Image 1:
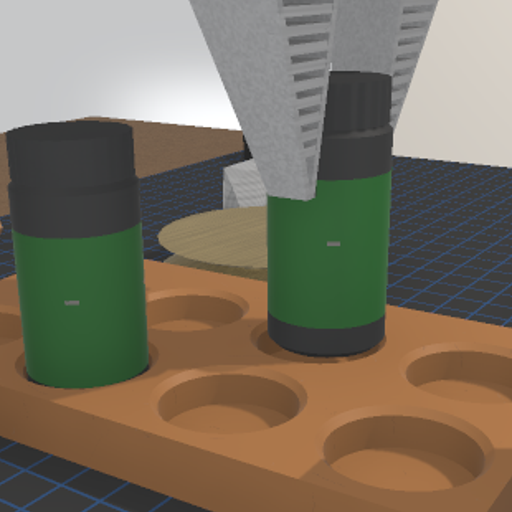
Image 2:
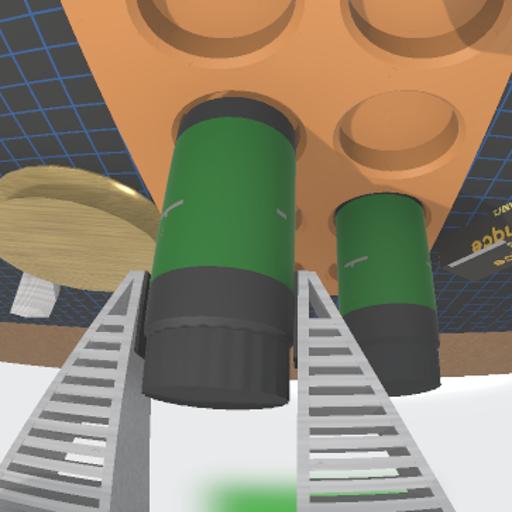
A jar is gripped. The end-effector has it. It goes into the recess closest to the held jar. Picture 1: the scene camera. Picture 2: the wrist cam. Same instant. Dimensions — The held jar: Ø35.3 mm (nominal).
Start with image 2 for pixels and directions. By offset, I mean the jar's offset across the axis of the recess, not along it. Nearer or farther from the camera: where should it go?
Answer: farther
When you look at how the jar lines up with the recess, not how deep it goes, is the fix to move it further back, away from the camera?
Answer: Yes
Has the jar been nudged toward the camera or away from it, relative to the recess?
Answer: Toward it
